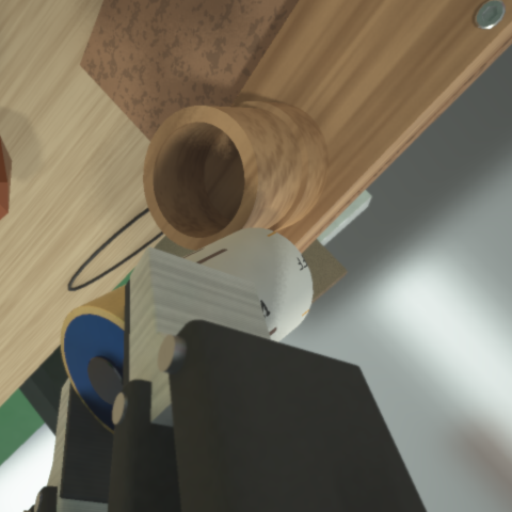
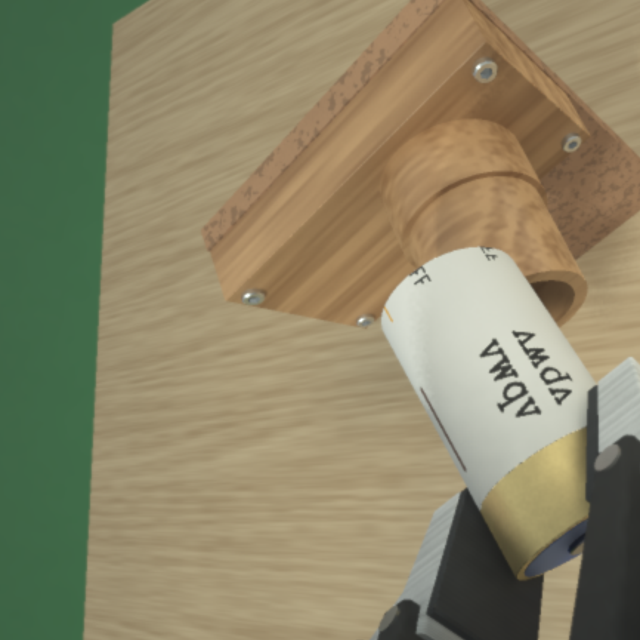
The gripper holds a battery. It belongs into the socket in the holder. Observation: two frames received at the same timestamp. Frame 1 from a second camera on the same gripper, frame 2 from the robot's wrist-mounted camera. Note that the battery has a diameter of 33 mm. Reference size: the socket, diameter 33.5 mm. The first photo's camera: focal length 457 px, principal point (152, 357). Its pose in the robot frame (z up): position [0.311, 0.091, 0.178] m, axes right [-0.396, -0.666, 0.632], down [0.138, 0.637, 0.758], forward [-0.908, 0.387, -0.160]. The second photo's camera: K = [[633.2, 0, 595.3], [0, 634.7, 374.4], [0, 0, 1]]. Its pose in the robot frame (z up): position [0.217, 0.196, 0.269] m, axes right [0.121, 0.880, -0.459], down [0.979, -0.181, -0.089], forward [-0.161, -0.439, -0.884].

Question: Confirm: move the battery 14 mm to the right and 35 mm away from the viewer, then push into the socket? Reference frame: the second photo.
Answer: No. Tilt the battery's rear end 6.1° to the left and 3.7° away from the viewer, pivoting on its tip. Then make that move, and slide it straight in.
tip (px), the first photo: (259, 283)
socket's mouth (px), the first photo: (195, 182)
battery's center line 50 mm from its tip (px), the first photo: (144, 357)
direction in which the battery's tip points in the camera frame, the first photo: [0.66, -0.43, 0.61]
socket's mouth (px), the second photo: (521, 316)
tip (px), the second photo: (451, 299)
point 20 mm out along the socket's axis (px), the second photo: (550, 376)
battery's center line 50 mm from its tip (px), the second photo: (563, 485)
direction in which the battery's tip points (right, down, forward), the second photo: [-0.52, -0.77, 0.36]
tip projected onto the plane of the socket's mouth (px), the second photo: (442, 279)
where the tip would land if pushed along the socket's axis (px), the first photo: (268, 279)
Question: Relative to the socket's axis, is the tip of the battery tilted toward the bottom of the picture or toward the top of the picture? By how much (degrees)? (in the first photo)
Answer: up, 3.8°
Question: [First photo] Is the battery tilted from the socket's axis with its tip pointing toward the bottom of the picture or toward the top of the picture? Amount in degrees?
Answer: up, 3.8°
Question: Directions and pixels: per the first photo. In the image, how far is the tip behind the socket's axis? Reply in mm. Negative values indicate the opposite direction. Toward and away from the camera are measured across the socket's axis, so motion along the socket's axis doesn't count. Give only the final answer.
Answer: -15
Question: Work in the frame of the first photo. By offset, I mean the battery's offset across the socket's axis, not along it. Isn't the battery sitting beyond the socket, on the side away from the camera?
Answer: No
